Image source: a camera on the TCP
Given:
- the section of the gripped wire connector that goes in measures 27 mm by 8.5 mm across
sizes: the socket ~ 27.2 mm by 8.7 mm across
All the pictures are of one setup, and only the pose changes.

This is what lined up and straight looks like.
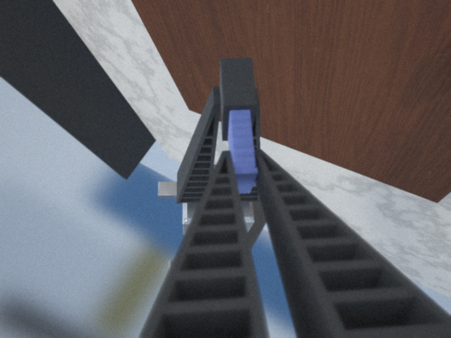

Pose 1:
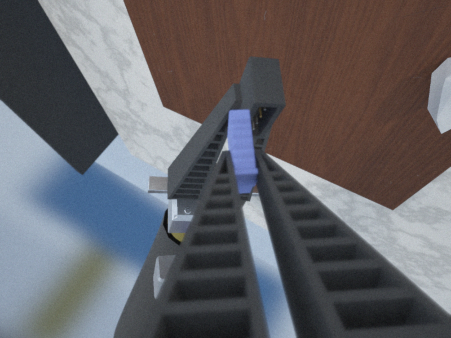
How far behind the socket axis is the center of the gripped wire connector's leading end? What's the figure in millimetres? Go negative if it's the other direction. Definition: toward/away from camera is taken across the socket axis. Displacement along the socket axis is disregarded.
-4

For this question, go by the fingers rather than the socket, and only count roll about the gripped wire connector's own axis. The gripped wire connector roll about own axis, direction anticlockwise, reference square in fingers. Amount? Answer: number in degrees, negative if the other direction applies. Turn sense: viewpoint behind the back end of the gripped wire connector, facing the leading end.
0

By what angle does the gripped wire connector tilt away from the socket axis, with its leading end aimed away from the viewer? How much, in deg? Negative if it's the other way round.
-1
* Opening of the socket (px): [259, 122]
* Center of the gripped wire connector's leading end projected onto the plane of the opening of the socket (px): [237, 120]

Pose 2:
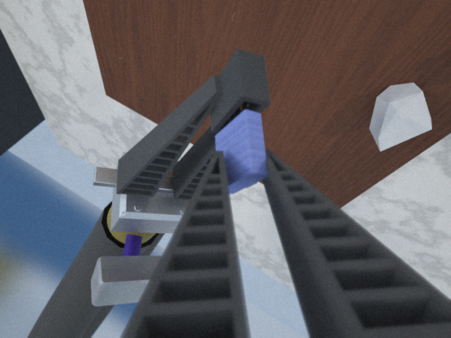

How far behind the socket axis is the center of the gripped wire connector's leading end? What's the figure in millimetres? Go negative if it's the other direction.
2

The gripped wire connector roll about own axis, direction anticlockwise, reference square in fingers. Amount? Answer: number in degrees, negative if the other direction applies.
-29

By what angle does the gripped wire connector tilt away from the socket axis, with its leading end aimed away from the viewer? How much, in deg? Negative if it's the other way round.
0
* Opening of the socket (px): [238, 118]
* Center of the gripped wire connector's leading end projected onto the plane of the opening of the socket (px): [236, 121]

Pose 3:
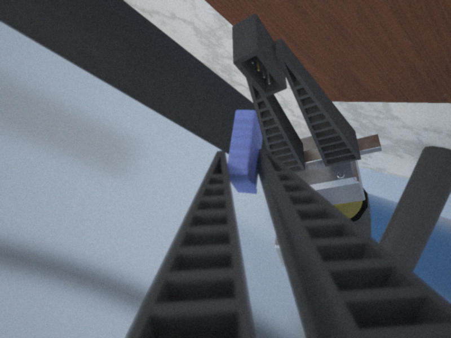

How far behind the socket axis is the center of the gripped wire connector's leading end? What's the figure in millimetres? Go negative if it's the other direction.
-3

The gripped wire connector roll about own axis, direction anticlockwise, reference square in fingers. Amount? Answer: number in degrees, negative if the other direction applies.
15

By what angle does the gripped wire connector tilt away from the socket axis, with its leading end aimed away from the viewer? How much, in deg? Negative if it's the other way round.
-5
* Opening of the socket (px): [261, 76]
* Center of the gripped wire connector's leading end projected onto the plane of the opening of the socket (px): [247, 73]

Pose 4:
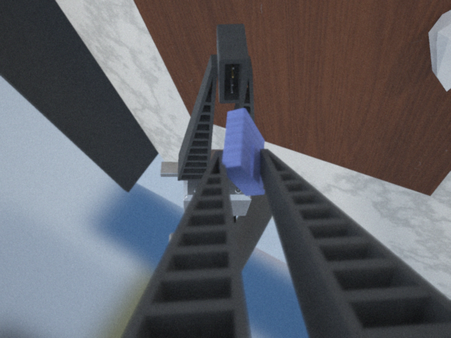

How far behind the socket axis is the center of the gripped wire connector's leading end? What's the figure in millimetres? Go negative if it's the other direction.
-3

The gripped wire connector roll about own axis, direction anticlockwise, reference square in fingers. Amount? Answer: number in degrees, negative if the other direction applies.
26

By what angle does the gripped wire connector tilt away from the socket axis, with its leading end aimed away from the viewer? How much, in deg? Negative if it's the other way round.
3
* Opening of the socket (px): [232, 83]
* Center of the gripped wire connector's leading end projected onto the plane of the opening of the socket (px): [241, 78]

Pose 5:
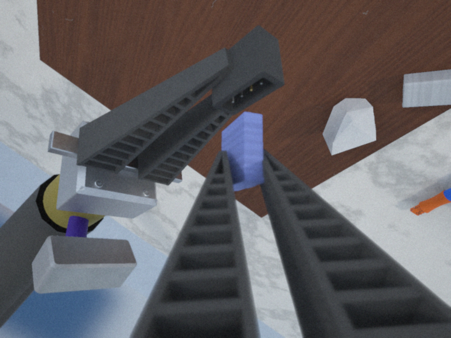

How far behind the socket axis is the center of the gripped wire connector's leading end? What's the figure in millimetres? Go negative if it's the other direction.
4

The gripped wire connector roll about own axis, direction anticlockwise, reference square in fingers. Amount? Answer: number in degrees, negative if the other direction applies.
-19

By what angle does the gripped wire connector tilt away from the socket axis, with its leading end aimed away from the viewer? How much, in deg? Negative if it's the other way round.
-7
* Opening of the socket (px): [246, 96]
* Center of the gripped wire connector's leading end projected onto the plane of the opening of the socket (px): [238, 101]

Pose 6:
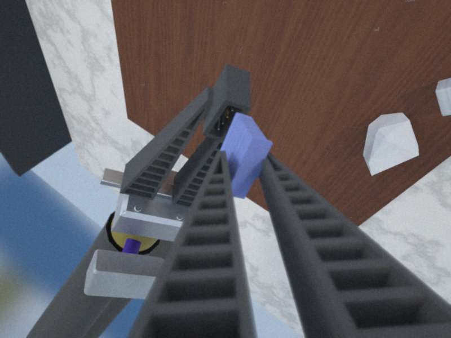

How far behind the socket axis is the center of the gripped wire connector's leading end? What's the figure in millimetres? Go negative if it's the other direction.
-5

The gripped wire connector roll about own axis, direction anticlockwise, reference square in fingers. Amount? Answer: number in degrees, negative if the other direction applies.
-23

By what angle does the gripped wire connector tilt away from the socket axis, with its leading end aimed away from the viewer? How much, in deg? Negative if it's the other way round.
30
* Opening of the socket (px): [225, 122]
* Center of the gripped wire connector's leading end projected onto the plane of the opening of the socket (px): [233, 117]

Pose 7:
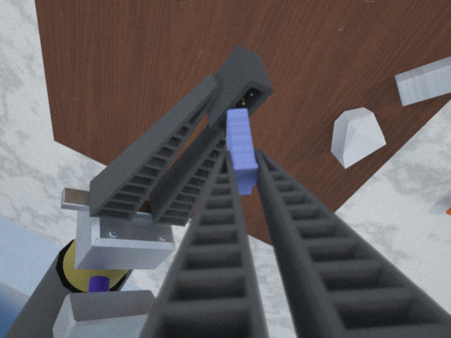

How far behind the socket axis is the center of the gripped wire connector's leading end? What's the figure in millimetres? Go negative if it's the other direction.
4

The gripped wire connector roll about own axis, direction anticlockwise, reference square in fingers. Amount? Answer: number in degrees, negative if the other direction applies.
0

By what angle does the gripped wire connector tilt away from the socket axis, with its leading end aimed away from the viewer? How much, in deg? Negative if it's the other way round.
-5
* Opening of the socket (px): [240, 110]
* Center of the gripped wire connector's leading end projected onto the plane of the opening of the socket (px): [233, 118]
